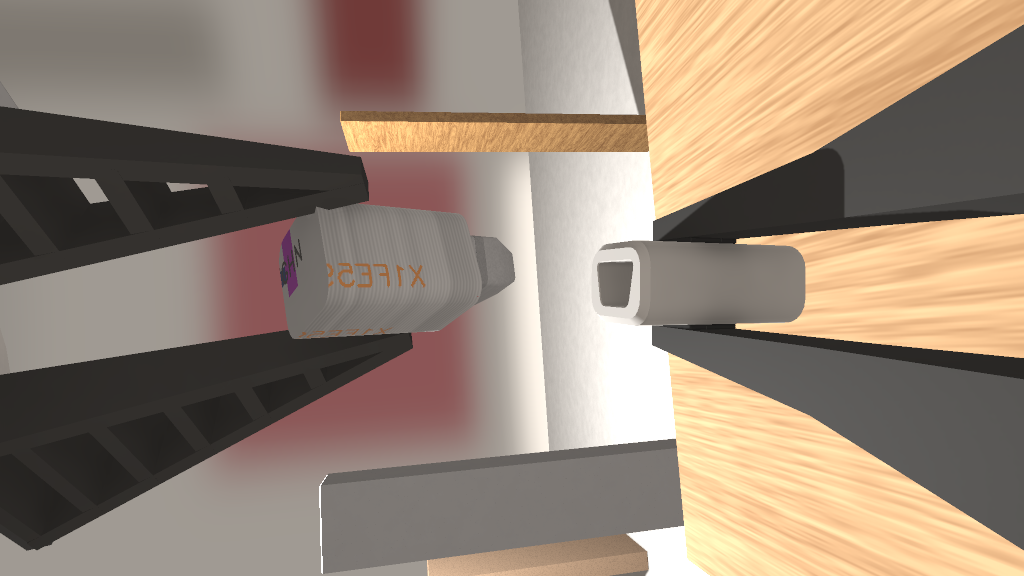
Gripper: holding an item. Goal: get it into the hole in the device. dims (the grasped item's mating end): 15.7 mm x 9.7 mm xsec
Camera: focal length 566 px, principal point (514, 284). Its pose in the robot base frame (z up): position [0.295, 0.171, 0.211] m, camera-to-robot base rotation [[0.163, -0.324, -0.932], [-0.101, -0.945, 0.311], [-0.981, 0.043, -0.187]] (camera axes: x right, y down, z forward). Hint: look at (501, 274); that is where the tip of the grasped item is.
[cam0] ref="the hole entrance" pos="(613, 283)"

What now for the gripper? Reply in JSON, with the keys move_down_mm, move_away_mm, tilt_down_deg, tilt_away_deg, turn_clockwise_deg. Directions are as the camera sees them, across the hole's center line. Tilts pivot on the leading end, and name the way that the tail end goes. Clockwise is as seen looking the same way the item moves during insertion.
{"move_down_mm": 1.7, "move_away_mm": -0.3, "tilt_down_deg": 0, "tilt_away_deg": 20, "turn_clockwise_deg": 25}
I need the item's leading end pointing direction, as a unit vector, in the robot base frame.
[-0.46, 0.11, -0.88]
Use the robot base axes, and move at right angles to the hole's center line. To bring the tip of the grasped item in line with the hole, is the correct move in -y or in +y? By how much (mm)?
1.7 mm -y
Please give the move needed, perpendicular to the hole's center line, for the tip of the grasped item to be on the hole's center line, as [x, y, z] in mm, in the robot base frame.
[-0.3, -1.7, 0.0]
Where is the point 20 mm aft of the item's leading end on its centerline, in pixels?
(417, 273)
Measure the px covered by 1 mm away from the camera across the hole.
2.2
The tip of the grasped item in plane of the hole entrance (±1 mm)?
no
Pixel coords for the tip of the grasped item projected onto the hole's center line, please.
(502, 282)
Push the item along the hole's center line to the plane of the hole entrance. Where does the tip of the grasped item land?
(613, 276)
